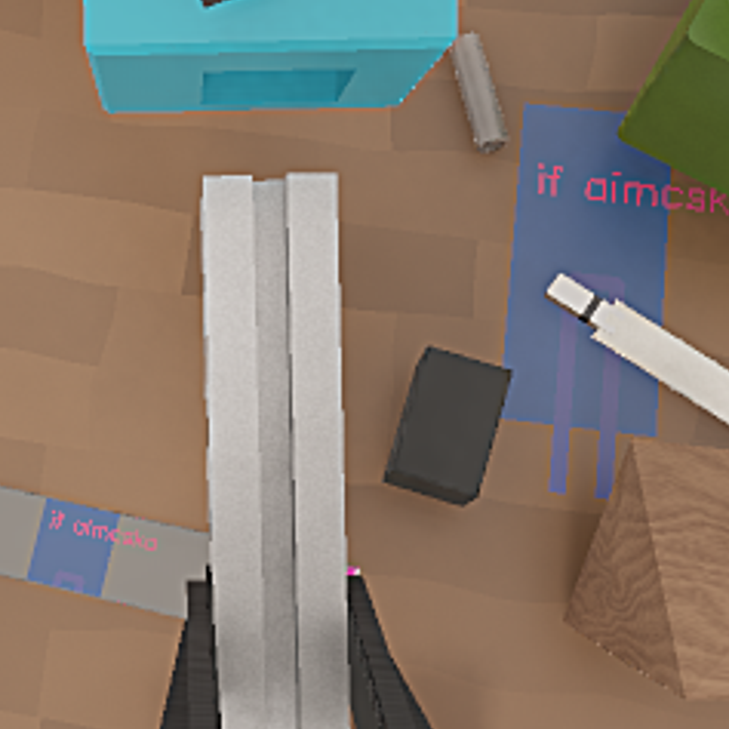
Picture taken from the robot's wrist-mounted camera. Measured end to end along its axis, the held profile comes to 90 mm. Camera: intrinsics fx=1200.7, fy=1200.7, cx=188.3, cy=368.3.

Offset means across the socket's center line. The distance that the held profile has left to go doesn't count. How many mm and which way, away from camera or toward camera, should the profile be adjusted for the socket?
16.5 mm toward the camera.

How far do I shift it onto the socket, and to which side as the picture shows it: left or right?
1.8 mm to the right
